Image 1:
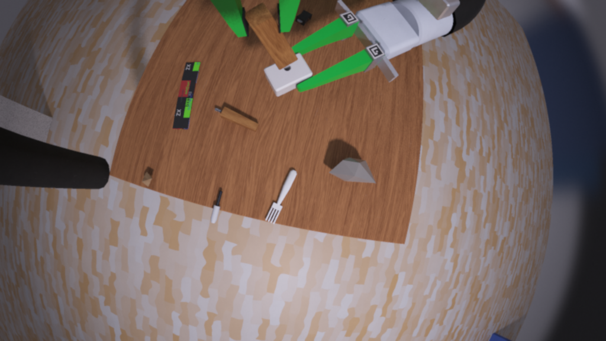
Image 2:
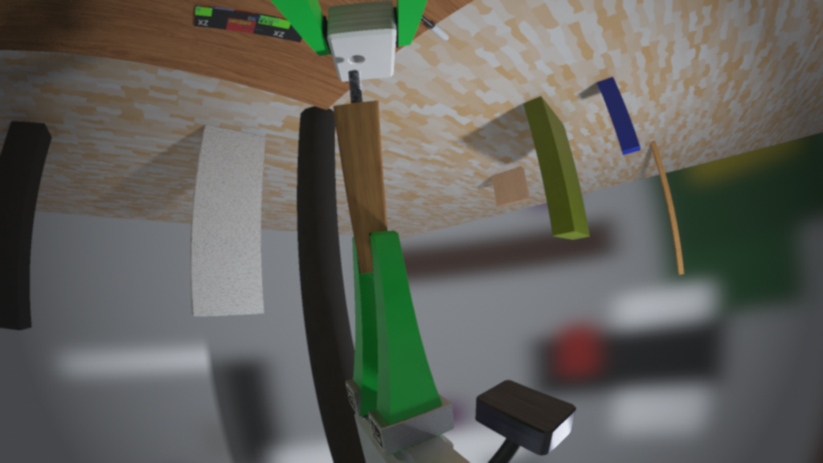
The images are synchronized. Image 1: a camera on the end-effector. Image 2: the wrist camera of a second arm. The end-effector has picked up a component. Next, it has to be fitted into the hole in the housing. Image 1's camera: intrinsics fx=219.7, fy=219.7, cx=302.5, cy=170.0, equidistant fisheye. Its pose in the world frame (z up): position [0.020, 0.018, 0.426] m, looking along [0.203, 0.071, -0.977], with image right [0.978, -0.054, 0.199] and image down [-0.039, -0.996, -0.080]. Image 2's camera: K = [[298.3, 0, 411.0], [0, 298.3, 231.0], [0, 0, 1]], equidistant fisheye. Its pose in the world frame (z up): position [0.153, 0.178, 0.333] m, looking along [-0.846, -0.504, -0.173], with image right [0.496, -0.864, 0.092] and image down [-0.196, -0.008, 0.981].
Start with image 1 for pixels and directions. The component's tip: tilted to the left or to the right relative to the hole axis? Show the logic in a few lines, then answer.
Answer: Tip at (287, 62)
50 mm back along its center line: (275, 42)
If it were straight, that would be at (287, 36)
The difference has a component of 12.2 px to the left
At about 1.27 px/mm, that's 12.2 / 1.27 = 9.6 mm
Its back end leans asin(9.6 / 50) = 11° that way, so its tip points to the right
So: Right
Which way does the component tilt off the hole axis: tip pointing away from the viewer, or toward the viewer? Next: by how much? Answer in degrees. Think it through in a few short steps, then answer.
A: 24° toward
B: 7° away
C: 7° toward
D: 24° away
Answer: Tip at (287, 62)
50 mm back along its center line: (275, 42)
If it were straight, that would be at (287, 36)
The difference has a component of 5.8 px toward the viewer
At about 1.01 px/mm, that's 5.8 / 1.01 = 5.7 mm
Its back end leans asin(5.7 / 50) = 7° that way, so its tip points away from the viewer
So: B
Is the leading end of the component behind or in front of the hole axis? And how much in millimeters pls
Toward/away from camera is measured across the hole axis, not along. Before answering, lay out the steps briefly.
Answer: Image 1: tip at (287, 62), hole at (287, 67)
Image 2: tip at (354, 71), hole at (356, 59)
Let g be the gap along the axis, d the offset away from image 1's camera, and s the offset to the right in image 1
s ≈ 0.4 mm
In image 1 it looks 4.7 mm out along the axis: 0.43 g + 0.9 d = 4.7
In image 2 it looks 5.5 mm out along the axis: 0.83 g - 0.22 d - 0.51 s = 5.5
Solving: g = 7.3 mm, d = 1.7 mm
So: Behind, 1.7 mm
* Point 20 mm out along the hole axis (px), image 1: (287, 58)
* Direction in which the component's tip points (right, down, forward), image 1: [0.13, -0.14, 0.98]
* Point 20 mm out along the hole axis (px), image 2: (358, 94)
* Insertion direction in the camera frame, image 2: [-0.10, -0.99, 0.00]
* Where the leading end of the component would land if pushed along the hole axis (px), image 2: (353, 58)
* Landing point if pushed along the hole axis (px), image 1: (287, 66)
